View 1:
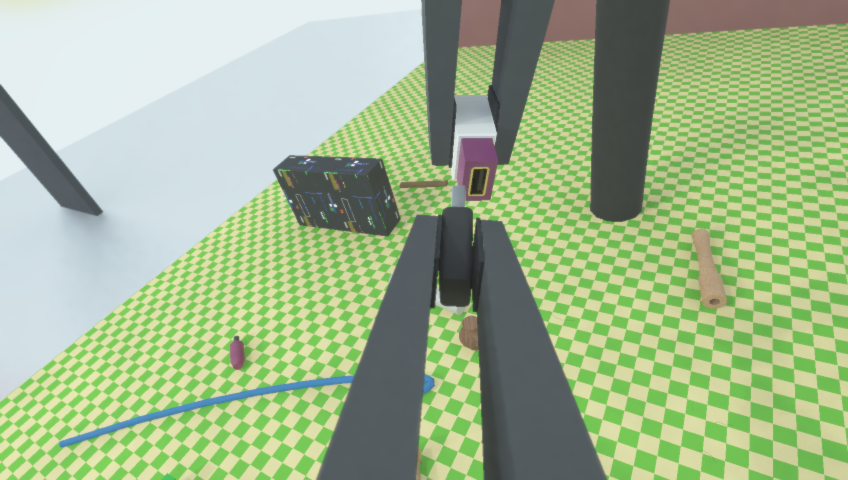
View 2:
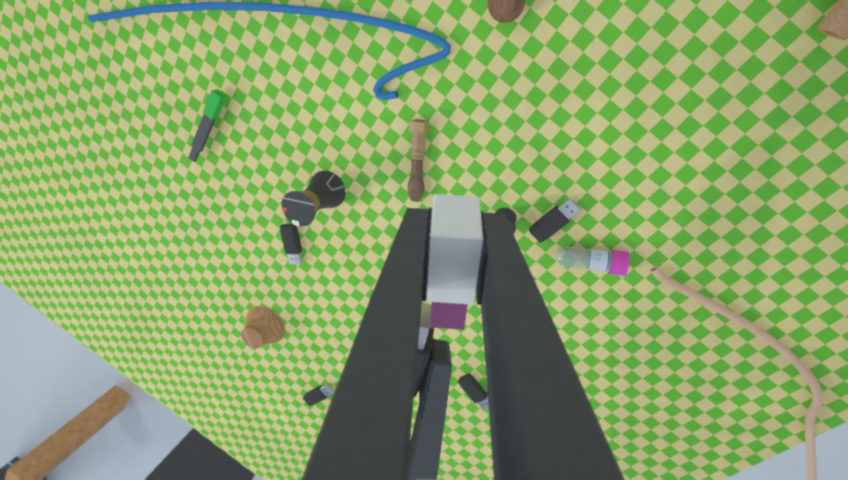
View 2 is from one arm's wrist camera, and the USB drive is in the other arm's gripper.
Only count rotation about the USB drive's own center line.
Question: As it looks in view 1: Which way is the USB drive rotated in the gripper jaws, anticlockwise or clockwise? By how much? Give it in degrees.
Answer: 5.4° anticlockwise

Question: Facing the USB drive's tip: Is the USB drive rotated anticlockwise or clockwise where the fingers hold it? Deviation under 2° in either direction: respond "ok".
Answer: clockwise
